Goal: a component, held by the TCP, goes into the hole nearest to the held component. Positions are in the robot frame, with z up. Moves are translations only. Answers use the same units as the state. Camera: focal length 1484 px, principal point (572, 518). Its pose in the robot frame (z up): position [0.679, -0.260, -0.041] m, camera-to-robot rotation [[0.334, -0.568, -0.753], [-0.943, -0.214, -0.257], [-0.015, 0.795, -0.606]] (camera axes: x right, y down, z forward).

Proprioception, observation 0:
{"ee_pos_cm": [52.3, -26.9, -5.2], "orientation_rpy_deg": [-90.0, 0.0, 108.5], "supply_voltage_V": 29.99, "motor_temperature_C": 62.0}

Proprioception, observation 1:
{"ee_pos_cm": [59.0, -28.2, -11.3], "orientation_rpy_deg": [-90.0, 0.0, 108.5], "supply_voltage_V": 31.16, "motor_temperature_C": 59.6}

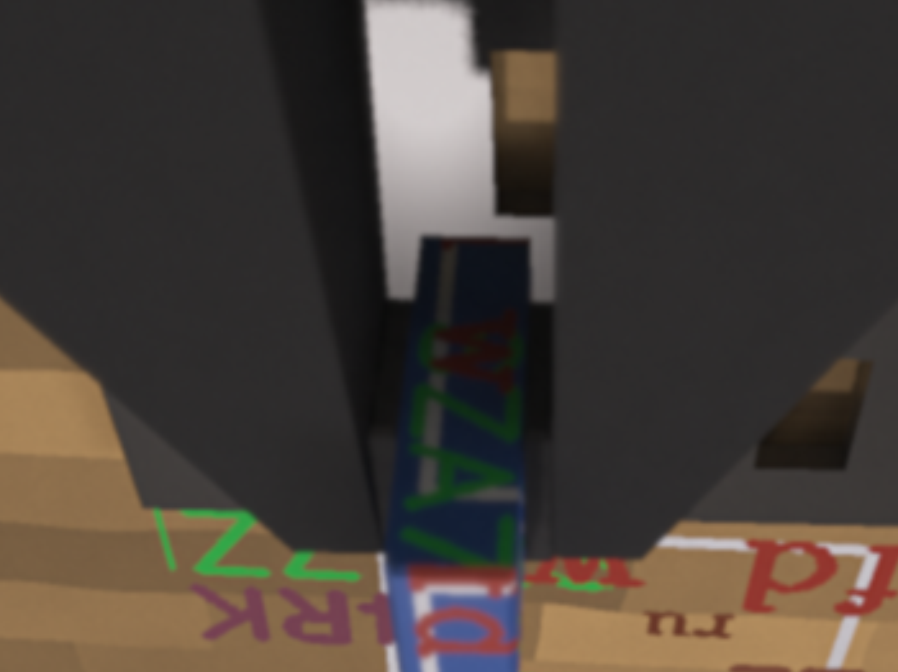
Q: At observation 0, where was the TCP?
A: [52.3, -26.9, -5.2]
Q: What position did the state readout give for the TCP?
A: [59.0, -28.2, -11.3]
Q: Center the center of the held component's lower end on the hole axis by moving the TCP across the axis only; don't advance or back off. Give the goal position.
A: [59.2, -28.7, -11.3]
